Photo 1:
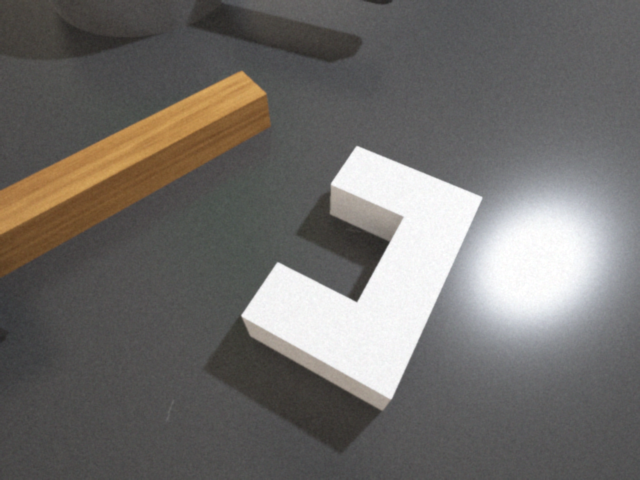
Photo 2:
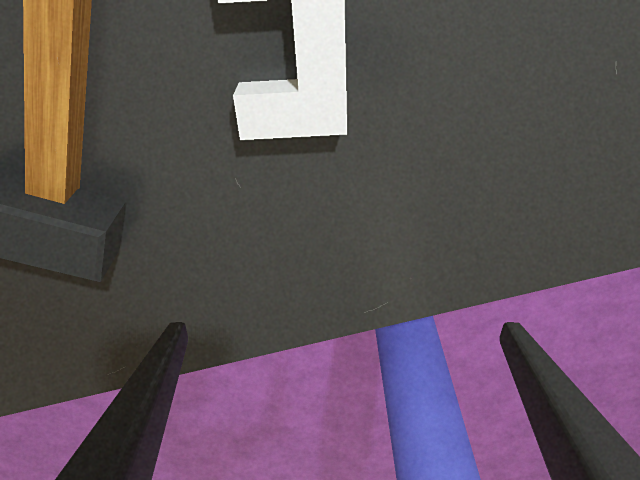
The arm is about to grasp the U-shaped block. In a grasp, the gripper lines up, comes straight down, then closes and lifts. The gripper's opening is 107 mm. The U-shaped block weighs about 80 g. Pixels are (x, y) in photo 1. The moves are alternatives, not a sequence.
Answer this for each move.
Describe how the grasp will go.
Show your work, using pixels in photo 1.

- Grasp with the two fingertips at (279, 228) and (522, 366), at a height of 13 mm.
Way in: clear.
The fingers overlap it by 10 mm from their tips.
Width at the pads: 24 mm
Once gripped, the pads press on it head-on.
Weight: about 80 g
Center of mass: (378, 270), 14 mm horizontally from the middle of where it's gripped
The pads can hold that.
Answer: It's held firmly, and lifts cleanly.

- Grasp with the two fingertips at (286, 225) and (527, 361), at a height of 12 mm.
Way in: clear.
The fingers overlap it by 11 mm from their tips.
Width at the pads: 24 mm
Once gripped, the pads press on it head-on.
Weight: about 80 g
Center of mass: (378, 270), 13 mm horizontally from the middle of where it's gripped
The pads can hold that.
Answer: It's held firmly, and lifts cleanly.
